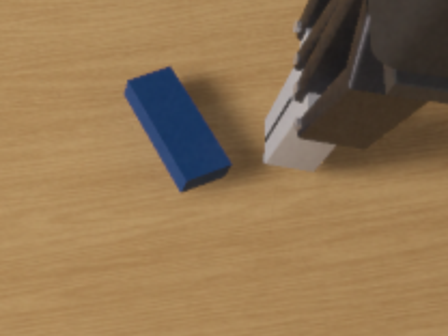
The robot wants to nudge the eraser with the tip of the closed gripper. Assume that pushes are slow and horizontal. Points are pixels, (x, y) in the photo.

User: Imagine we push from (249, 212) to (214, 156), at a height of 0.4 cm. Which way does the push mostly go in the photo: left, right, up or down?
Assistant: up

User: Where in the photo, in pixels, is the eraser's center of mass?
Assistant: (175, 127)

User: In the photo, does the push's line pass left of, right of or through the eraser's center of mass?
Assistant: Right of it

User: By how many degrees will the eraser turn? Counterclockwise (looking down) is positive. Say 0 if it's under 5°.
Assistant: 14
